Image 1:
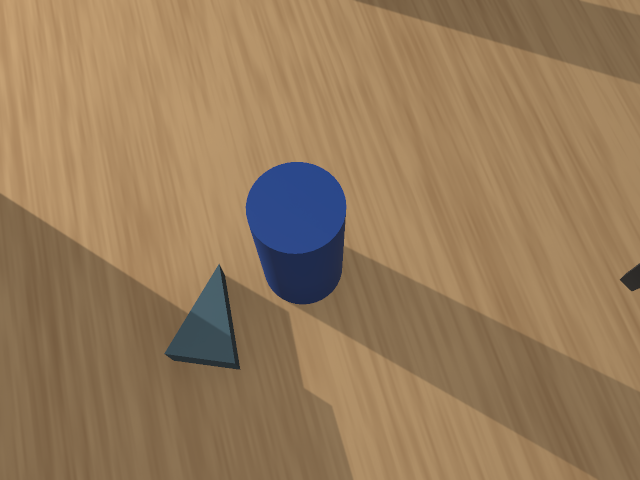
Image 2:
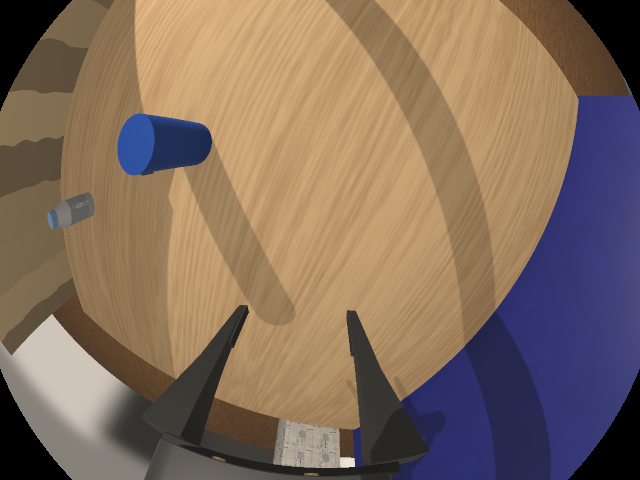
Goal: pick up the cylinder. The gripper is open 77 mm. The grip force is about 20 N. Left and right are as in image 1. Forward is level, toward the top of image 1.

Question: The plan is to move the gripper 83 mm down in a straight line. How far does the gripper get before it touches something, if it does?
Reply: All the way
